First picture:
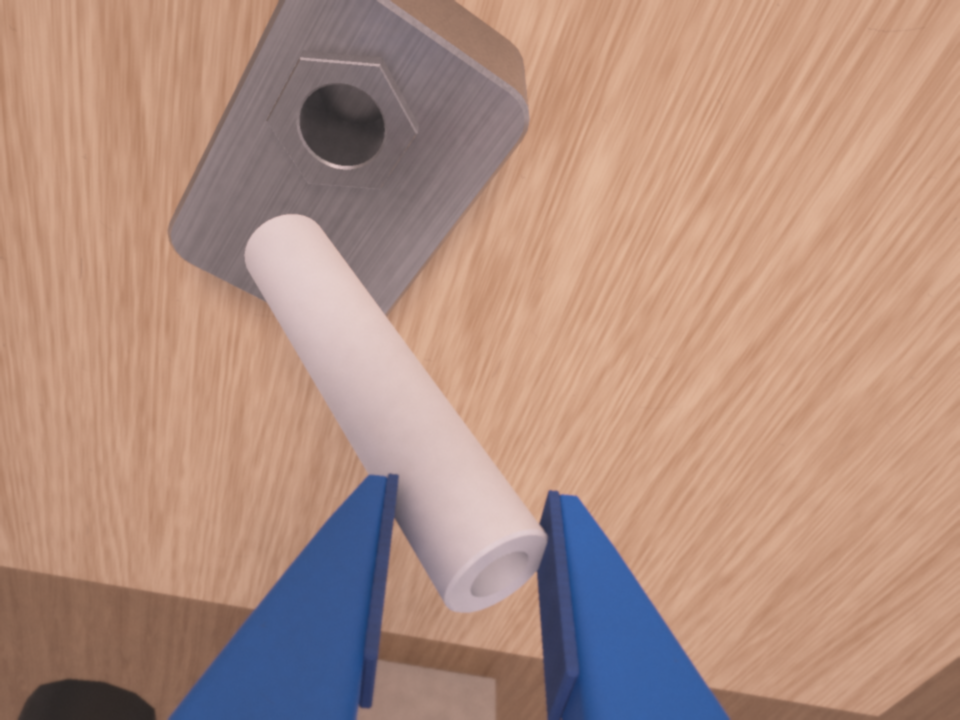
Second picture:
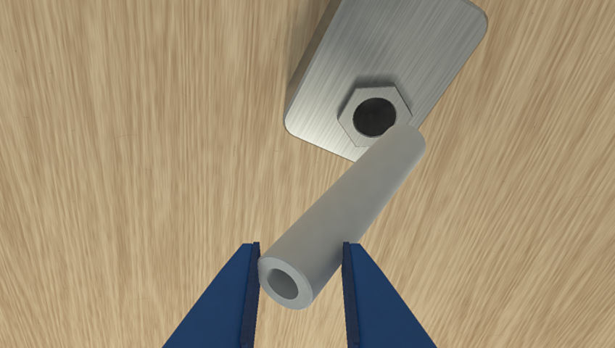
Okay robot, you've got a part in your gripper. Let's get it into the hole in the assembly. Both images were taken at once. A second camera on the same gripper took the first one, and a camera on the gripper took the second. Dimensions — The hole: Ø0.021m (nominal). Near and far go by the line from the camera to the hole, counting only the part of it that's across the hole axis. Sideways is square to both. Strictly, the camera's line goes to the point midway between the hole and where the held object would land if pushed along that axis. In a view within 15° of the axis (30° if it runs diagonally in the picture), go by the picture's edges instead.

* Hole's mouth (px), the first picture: [341, 127]
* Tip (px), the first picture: [285, 250]
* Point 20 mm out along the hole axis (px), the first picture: [329, 164]
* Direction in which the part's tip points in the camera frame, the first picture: [-0.50, -0.62, 0.60]
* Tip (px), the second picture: [404, 144]
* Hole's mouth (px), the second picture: [375, 118]
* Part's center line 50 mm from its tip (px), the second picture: [347, 209]
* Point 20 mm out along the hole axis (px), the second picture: [380, 137]
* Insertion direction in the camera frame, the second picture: [0.00, -0.55, 0.84]
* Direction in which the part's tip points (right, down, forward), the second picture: [0.52, -0.46, 0.72]
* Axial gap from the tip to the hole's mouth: 43 mm
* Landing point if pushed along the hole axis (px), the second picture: [387, 100]
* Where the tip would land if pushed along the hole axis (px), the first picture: [319, 160]
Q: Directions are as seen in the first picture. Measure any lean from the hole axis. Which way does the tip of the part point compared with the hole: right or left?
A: Left
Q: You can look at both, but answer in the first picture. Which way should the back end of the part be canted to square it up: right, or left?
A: It should be canted left.
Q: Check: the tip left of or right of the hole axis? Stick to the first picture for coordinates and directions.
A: Left
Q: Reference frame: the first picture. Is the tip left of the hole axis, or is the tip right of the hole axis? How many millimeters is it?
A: Left, 2 mm
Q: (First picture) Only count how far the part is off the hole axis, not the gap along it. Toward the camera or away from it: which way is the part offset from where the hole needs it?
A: Away
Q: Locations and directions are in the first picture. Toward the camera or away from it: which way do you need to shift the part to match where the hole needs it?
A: Toward
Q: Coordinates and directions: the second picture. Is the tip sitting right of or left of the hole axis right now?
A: Right
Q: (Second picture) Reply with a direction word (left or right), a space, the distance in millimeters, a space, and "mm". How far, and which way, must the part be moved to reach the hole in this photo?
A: left 8 mm
